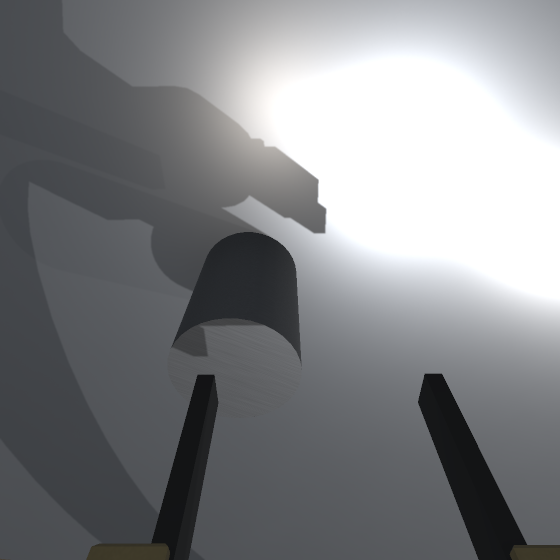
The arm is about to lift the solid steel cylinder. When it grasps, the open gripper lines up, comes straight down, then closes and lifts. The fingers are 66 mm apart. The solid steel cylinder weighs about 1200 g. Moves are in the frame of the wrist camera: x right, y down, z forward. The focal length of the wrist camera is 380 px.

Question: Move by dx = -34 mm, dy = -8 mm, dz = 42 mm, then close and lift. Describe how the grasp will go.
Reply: It's held firmly, and lifts cleanly.

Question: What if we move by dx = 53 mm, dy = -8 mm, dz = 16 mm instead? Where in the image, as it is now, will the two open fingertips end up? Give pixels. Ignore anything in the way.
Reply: (367, 354) and (549, 353)

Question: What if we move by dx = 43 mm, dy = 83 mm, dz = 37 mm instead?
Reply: (331, 558) and (488, 559)
